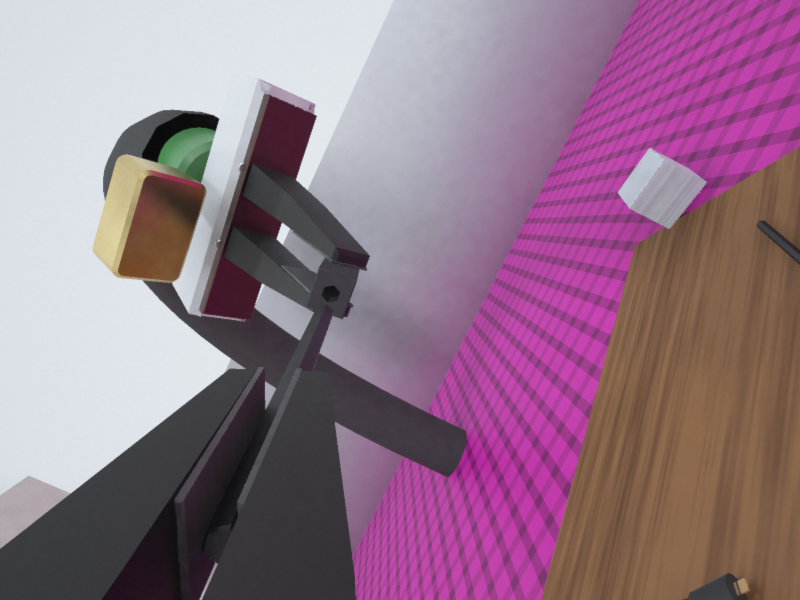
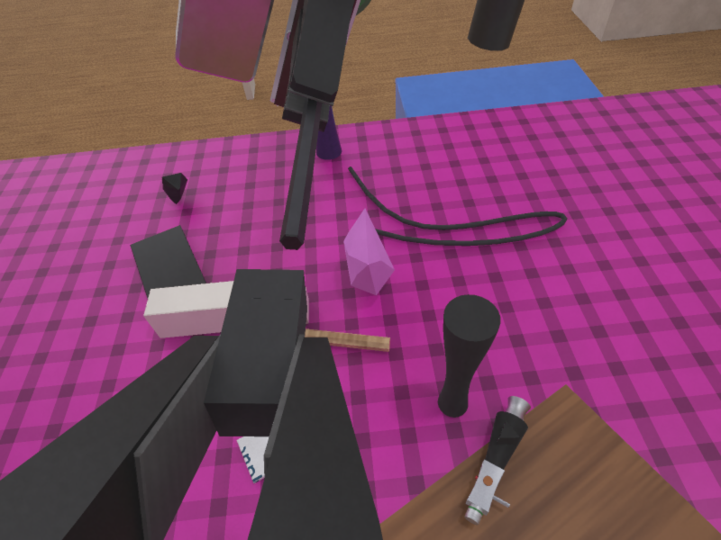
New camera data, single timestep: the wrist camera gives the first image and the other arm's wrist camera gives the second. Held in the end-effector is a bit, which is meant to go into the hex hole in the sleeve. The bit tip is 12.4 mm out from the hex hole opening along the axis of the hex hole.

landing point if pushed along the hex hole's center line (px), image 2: (284, 289)

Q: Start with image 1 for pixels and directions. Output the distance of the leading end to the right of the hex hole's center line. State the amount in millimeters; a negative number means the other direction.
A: -0.6
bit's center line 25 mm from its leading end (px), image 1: (310, 345)
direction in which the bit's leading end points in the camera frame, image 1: [-0.03, -0.25, 0.97]
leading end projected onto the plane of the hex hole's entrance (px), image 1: (329, 300)
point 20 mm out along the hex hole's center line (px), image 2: (285, 218)

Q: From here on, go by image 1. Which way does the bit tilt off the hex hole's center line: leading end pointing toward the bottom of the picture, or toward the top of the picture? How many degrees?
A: 0°
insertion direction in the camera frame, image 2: [0.00, 0.73, -0.68]
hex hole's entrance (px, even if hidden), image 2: (274, 288)
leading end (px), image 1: (324, 312)
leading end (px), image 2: (291, 243)
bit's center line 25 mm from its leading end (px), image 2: (302, 171)
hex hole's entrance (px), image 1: (330, 294)

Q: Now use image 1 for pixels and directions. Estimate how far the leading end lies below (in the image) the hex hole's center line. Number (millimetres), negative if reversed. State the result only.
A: 2.0

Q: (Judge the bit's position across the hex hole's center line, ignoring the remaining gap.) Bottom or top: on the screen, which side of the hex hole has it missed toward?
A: bottom
